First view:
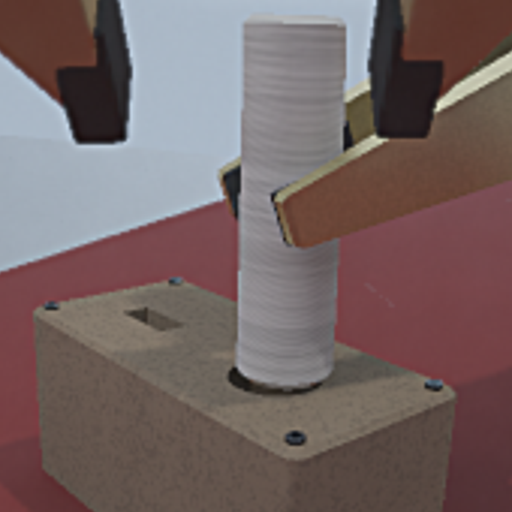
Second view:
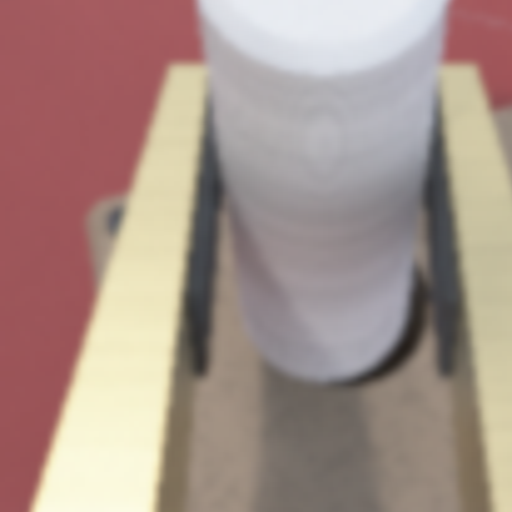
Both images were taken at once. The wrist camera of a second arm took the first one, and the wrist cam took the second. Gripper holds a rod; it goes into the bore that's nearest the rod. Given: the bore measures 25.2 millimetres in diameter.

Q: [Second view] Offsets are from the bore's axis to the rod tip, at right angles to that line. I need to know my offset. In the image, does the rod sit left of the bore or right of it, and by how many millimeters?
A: Left of it, 3.7 mm
